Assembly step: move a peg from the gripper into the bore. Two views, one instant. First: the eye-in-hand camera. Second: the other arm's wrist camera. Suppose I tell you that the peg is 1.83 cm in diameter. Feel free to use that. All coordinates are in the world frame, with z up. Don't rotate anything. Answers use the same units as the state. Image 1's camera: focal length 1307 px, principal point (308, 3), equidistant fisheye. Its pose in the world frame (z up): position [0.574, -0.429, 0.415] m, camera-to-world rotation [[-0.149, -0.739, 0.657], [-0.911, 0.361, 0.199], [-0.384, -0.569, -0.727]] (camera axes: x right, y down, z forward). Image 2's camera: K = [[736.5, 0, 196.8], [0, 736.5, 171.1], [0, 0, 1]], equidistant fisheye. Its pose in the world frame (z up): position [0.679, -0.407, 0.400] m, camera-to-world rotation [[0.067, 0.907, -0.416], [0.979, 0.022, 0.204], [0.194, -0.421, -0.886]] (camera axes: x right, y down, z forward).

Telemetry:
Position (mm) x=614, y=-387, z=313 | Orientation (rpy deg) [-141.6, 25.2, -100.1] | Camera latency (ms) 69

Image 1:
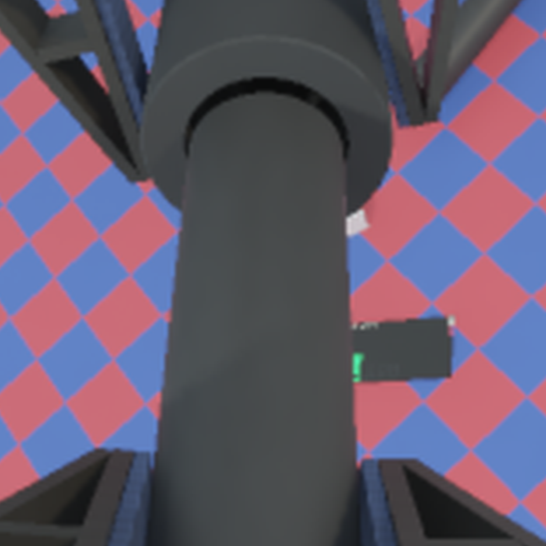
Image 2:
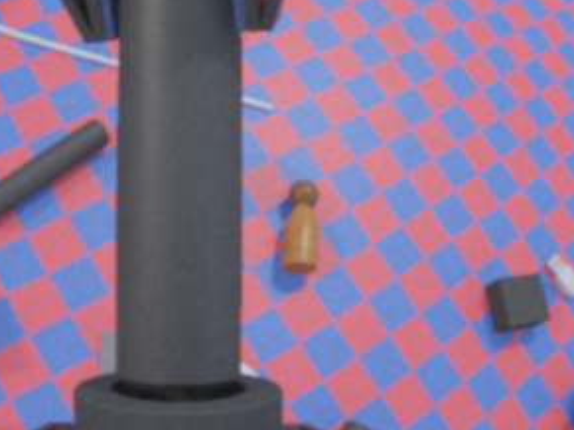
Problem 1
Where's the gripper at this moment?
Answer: x=614, y=-387, z=313
